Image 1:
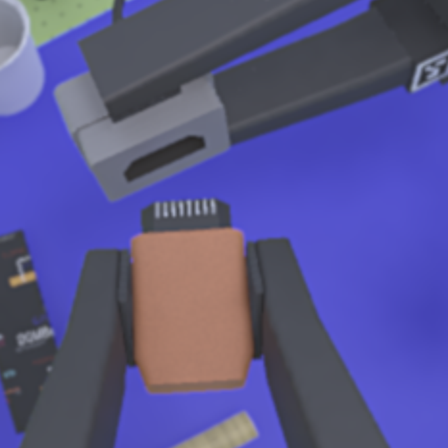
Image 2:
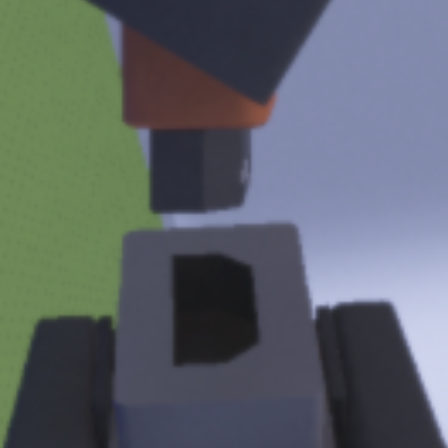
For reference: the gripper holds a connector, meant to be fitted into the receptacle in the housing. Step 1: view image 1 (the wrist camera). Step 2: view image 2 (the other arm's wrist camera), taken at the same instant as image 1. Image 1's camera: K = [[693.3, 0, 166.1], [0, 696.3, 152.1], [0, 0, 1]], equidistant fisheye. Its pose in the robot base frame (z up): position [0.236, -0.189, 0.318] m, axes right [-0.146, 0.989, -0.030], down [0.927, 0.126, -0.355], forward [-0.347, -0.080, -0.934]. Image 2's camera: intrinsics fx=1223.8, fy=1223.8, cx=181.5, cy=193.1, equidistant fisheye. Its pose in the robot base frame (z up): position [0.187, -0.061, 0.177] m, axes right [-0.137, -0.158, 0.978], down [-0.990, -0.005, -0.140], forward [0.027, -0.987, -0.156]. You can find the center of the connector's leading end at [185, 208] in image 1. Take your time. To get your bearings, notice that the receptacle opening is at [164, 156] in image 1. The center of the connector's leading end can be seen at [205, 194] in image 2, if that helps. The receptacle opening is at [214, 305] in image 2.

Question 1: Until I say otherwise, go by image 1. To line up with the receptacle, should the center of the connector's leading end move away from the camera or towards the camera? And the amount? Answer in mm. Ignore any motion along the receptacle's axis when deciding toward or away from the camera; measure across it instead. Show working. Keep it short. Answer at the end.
Image 1: leading end at [185, 208], receptacle at [164, 156]
Image 2: leading end at [205, 194], receptacle at [214, 305]
Let g be the gap along the axis, d the offset away from image 1's camera, and s the offset to the right in image 1
s ≈ -0.7 mm
In image 1 it looks 13.2 mm out along the axis: 0.89 g + 0.47 d = 13.2
In image 2 it looks -0.4 mm across the axis (right is positive): -1.0 d + 0.05 s = -0.4
Solving: g = 14.6 mm, d = 0.4 mm
So: towards, 0.4 mm
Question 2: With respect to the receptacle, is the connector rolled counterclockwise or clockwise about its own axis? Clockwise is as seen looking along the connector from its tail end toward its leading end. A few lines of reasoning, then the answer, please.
Across its leading end, its midline runs from [140, 210] to [230, 205]
Matched to the receptacle, that would run from [141, 212] to [229, 203]
So it's rolled about 6° clockwise
So: clockwise
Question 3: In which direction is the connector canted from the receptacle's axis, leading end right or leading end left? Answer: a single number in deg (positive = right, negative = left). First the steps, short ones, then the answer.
Leading end at [185, 208]
30 mm back along its center line: [192, 329]
If it were straight, that would be at [238, 319]
The difference has a component of 45.7 px left
At about 4.49 px/mm, that's 45.7 / 4.49 = 10.2 mm
Its tail end leans asin(10.2 / 30) = 20° that way, so its leading end points right
So: 20
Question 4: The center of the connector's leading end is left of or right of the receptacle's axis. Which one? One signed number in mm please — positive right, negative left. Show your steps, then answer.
Leading end at [185, 208], receptacle at [164, 156]
Gap along the axis ≈ 14.8 mm
Pushed straight in, it lands at [161, 158]
Its miss has a component of 2.9 px left
Scale that way ≈ 4.03 px/mm
Offset = 2.9 / 4.03 = 0.7 mm
So: -0.7
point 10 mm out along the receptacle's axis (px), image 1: [180, 189]
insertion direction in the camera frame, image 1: [-0.38, -0.80, 0.47]
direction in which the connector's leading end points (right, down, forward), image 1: [-0.04, -0.87, 0.49]
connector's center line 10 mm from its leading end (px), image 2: [204, 104]
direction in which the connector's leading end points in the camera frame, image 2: [0.02, 0.98, 0.19]
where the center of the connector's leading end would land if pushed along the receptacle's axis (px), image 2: [211, 301]
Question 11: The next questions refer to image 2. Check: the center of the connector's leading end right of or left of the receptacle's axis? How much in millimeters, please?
left, 0.3 mm
